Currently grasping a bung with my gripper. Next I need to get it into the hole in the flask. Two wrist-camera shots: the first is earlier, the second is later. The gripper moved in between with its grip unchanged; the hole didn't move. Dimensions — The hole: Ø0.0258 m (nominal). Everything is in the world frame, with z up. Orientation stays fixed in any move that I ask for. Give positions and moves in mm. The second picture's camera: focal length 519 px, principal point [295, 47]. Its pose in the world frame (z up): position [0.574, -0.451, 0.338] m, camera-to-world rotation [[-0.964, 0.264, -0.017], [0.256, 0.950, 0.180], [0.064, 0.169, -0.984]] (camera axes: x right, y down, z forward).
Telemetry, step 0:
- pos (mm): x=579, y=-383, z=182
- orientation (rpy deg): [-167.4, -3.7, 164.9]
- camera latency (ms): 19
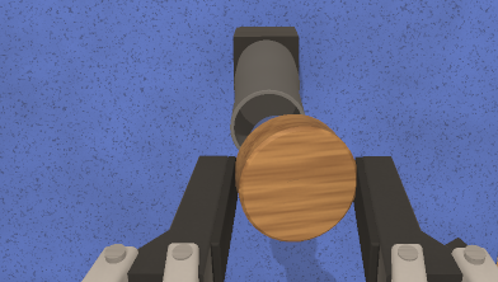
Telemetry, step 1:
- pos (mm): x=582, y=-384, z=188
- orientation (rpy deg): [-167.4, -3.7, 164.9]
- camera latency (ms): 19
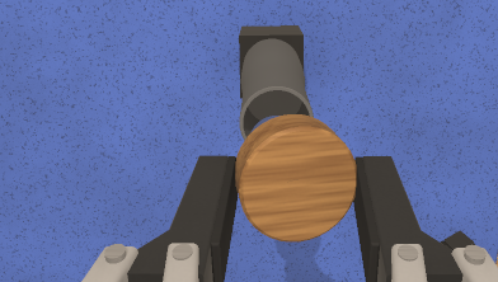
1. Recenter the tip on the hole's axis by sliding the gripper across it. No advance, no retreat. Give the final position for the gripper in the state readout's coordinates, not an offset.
x=580, y=-386, z=188
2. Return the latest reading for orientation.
[-167.4, -3.7, 164.9]
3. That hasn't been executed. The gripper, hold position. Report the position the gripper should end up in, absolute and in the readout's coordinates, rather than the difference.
x=582, y=-384, z=188
